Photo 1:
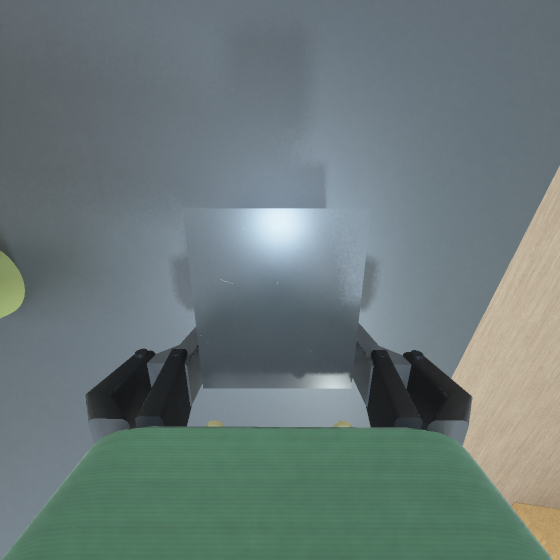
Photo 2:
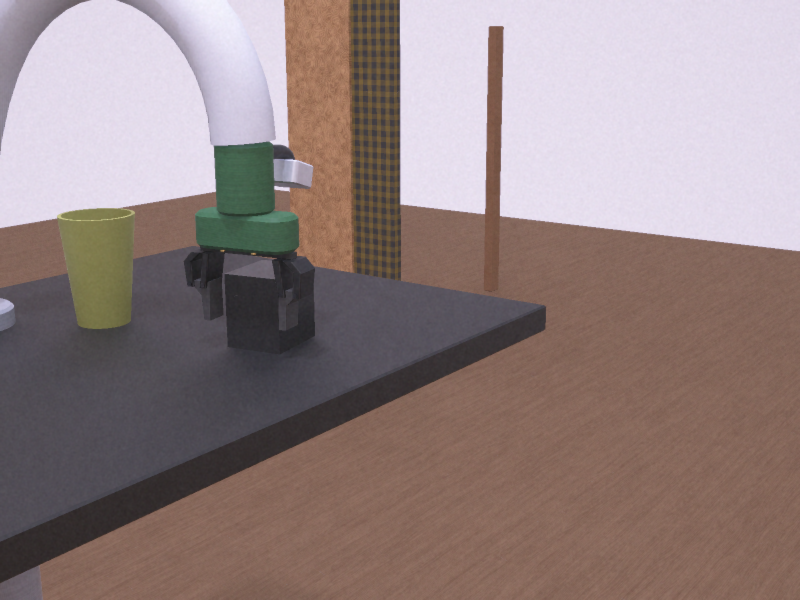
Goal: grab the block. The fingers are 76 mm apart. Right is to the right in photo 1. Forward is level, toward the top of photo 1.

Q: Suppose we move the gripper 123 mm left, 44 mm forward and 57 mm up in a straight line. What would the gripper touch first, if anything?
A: The block
